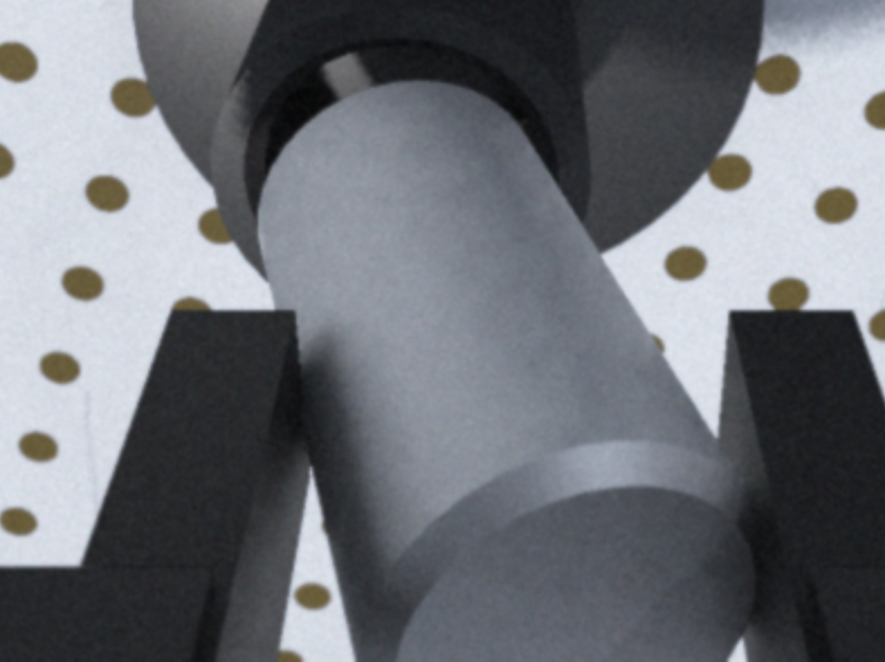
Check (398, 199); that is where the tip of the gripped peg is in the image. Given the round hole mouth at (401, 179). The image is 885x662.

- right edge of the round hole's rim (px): (538, 197)
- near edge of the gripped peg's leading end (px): (412, 89)
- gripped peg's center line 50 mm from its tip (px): (544, 549)
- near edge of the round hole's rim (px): (419, 56)
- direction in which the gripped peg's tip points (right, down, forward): [-0.29, -0.38, 0.88]
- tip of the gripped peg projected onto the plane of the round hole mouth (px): (401, 179)
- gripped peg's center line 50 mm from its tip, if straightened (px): (344, 573)
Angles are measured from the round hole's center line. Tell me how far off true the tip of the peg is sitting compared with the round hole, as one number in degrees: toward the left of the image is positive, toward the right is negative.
17°
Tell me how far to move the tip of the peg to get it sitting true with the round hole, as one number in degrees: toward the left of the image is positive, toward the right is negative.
-17°
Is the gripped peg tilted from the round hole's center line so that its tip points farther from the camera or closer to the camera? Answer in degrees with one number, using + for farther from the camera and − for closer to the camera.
3
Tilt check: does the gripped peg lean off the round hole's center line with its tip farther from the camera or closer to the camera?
farther
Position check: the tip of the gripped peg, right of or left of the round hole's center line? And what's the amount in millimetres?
0.0 mm
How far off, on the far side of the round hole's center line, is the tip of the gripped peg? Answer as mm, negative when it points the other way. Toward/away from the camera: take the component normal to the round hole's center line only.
0.0
